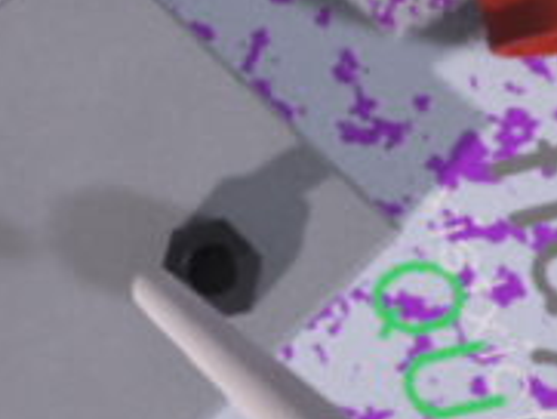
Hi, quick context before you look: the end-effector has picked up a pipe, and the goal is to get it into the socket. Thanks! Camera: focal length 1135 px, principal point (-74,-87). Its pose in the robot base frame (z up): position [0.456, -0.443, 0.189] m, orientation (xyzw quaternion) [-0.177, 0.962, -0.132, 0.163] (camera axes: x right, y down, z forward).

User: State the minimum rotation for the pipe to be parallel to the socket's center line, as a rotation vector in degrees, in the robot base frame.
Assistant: [4, 19, 0]

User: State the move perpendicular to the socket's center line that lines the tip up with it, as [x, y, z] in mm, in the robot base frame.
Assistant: [-6.6, -6.0, 0.0]

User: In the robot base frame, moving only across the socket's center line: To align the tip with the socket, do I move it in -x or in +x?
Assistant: -x

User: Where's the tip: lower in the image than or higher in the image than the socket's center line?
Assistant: lower

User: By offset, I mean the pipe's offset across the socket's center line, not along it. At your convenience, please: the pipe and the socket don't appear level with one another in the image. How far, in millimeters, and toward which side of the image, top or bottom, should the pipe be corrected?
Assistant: Toward the top, 3 mm

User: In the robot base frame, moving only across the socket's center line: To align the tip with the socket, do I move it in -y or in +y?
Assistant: -y

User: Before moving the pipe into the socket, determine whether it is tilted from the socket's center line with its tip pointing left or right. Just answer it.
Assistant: left

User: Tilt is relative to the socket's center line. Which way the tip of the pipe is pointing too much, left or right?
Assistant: It points too much to the left.

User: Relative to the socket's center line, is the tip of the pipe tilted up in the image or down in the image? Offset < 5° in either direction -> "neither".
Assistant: up

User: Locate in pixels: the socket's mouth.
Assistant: (210,269)

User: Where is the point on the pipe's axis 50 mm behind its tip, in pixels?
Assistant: (252,378)

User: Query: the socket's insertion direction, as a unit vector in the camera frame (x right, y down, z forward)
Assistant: [0.27, 0.31, 0.91]

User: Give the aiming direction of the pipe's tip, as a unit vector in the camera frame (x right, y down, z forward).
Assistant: [-0.01, 0.13, 0.99]

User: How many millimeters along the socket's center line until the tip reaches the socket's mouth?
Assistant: Hard to tell when looking along the axis: roughly 0 to 12 mm. A look from the side would settle it.

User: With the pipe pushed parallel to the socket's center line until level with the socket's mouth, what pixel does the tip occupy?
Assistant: (156,289)

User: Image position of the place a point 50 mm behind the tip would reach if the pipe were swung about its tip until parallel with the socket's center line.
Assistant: (117,285)

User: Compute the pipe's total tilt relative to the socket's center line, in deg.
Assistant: 20°
